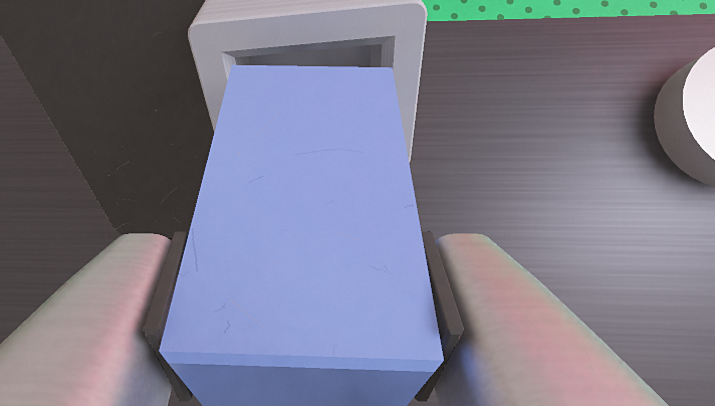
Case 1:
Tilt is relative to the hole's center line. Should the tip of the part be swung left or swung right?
It should be swung left.

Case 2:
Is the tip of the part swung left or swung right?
It's swung right.

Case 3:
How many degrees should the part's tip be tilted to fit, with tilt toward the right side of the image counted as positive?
-2.3°

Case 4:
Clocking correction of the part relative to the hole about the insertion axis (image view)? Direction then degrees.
CCW 5.1 deg

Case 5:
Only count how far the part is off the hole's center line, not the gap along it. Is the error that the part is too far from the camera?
No

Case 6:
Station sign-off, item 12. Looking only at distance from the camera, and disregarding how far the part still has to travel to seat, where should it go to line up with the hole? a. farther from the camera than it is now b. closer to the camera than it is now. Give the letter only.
a

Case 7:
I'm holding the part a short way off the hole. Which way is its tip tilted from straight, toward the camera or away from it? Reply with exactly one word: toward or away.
toward
